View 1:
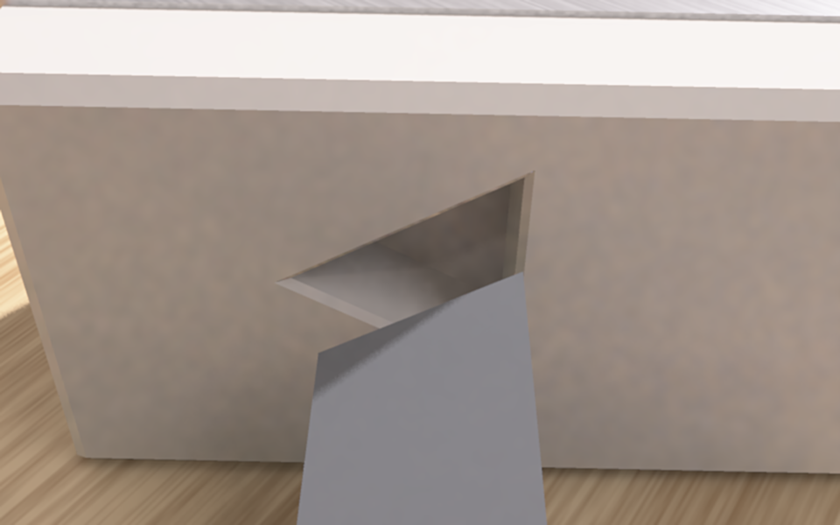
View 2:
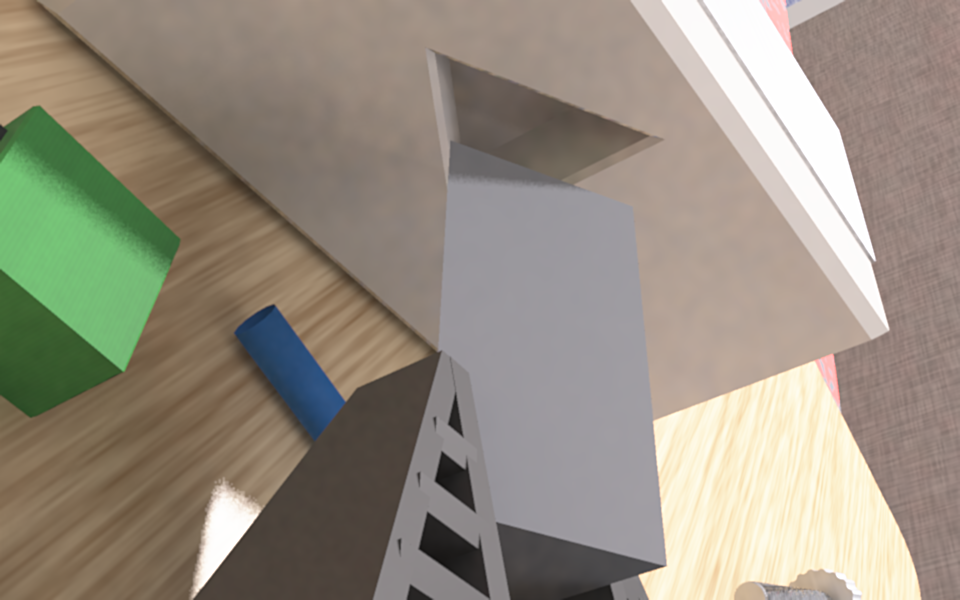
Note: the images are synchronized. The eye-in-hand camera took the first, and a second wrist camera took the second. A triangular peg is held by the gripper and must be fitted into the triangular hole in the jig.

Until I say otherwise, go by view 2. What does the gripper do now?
It's lined up and straight, so slide it straight in.
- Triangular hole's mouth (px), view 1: (439, 286)
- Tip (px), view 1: (448, 355)
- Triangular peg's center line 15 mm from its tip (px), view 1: (450, 492)
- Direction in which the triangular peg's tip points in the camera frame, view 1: [0.01, -0.65, 0.76]
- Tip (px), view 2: (518, 212)
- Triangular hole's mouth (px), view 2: (515, 148)
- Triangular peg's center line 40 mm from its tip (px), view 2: (518, 559)
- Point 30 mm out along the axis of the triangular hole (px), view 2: (515, 366)
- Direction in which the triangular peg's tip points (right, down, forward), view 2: [0.02, -0.74, 0.67]
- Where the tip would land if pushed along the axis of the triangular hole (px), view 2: (517, 154)
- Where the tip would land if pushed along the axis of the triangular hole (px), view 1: (448, 287)
